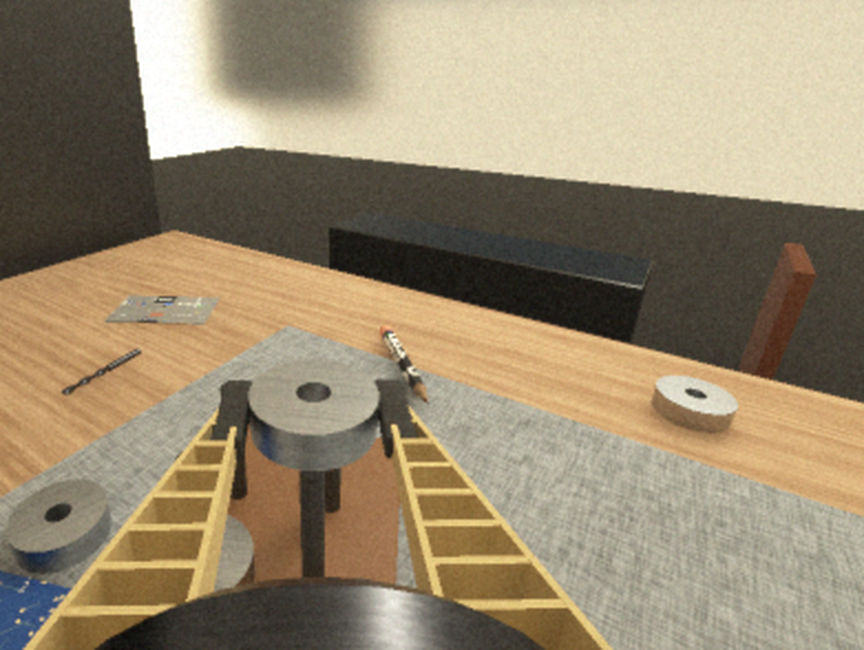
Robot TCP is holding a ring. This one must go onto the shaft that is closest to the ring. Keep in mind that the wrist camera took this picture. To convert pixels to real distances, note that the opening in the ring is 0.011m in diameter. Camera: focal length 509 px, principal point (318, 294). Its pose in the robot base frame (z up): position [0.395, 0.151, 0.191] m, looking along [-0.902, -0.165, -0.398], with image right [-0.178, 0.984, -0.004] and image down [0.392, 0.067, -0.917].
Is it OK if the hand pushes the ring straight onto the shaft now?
Yes. It's lined up and straight, so push it straight on.
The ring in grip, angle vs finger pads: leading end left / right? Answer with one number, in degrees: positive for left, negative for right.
0
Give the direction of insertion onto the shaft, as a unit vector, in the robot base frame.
[0.00, 0.00, -1.00]
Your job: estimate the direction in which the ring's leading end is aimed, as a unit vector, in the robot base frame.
[0.00, -0.01, -1.00]
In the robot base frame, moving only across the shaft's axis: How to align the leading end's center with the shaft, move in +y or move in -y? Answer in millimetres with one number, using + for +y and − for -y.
-0.6
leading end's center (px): (313, 426)
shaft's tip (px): (311, 472)
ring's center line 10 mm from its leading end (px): (313, 400)
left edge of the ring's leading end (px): (250, 427)
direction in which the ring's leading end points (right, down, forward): [0.00, 0.92, 0.40]
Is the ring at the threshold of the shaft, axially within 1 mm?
no
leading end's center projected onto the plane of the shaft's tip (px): (314, 470)
